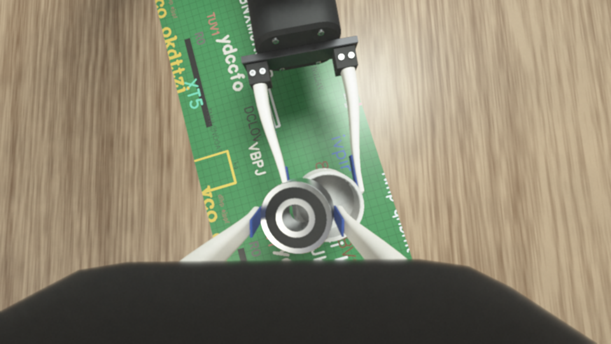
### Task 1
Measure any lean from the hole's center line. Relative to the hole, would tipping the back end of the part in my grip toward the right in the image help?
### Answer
Yes
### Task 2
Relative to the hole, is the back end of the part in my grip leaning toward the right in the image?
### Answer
No
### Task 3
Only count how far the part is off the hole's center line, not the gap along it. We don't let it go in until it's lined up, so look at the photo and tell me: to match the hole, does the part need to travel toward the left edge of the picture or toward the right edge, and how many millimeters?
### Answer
Toward the right edge, 19.3 mm
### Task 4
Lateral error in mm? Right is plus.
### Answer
-19.3 mm
